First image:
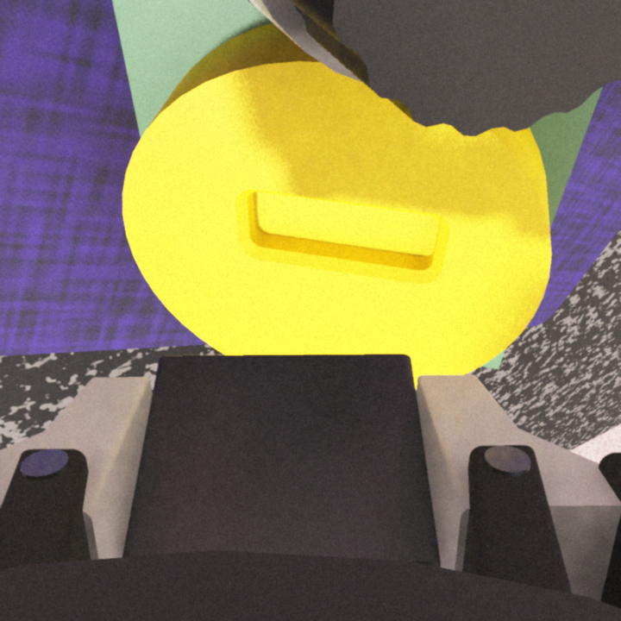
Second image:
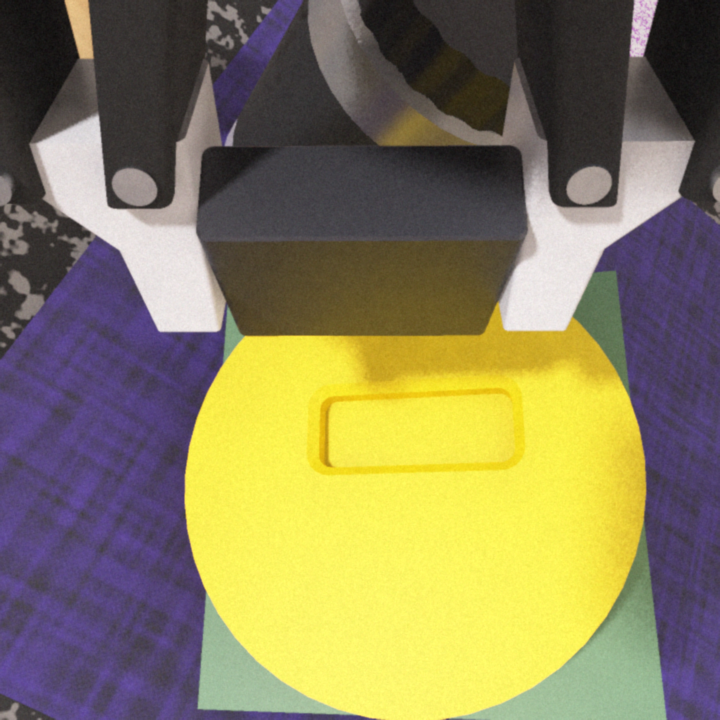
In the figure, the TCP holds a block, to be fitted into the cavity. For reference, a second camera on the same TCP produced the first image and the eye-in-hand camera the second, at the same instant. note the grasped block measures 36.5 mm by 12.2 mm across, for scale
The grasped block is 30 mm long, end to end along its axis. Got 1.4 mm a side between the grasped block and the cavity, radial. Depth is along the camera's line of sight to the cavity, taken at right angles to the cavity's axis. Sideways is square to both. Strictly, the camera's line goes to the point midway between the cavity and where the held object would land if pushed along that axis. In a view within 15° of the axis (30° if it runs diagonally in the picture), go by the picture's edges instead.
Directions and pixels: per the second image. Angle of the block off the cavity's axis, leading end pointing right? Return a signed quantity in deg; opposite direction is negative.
-10

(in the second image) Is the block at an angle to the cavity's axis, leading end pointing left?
Yes

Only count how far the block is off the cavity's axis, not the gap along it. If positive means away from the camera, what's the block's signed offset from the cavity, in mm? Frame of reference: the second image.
+8 mm

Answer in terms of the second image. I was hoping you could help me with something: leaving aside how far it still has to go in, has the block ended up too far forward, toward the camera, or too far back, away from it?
back

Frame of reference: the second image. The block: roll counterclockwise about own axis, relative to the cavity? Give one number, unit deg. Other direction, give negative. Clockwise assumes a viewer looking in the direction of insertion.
1

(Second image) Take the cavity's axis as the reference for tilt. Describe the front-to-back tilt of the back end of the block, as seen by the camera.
Leaning toward the camera
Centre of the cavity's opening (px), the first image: (338, 238)
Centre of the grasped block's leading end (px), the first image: (286, 377)
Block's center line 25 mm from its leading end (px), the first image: (283, 541)
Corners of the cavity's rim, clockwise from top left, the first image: (243, 195), (441, 223), (429, 278), (248, 251)
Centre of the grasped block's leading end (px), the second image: (362, 298)
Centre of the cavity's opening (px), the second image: (412, 425)
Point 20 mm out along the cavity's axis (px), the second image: (395, 397)
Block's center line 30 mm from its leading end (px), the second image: (361, 192)
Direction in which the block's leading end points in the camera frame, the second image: [0.00, 0.32, 0.95]
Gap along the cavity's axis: 43 mm
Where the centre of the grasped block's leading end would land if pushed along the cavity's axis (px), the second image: (406, 383)
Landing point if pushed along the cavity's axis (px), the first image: (335, 203)
